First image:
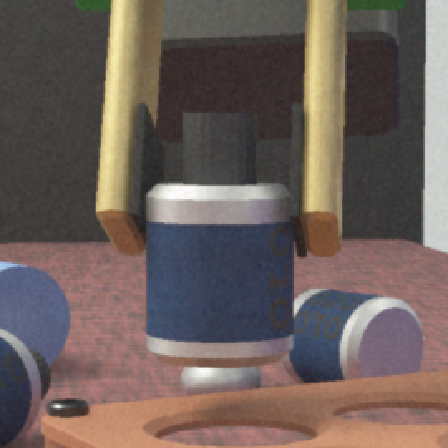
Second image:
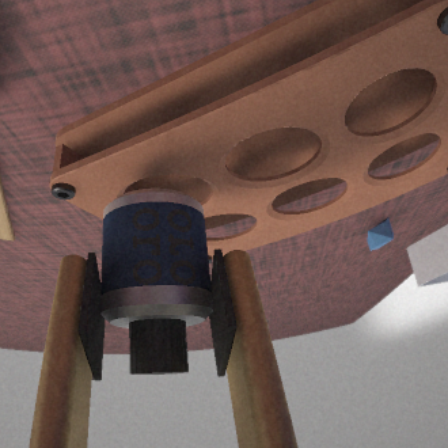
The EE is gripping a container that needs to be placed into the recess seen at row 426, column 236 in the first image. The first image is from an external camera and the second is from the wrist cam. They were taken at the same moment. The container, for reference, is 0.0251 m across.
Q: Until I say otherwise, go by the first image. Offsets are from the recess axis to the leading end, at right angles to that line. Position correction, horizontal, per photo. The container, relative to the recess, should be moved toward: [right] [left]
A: Right
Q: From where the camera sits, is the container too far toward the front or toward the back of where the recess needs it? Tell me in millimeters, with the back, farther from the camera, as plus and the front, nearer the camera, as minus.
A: +14.6 mm
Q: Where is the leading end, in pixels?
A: [220, 358]
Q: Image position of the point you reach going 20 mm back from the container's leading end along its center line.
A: [219, 242]
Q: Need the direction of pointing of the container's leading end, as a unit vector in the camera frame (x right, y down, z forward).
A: [0.00, 0.99, 0.10]
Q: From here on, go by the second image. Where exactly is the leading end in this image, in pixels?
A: [153, 207]
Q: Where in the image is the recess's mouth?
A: [168, 200]
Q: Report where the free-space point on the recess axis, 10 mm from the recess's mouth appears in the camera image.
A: [170, 231]
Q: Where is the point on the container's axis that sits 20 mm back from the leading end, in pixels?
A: [155, 282]
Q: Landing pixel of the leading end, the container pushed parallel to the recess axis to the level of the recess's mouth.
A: [152, 177]
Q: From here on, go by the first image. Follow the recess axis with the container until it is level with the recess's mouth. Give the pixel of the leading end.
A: [220, 409]
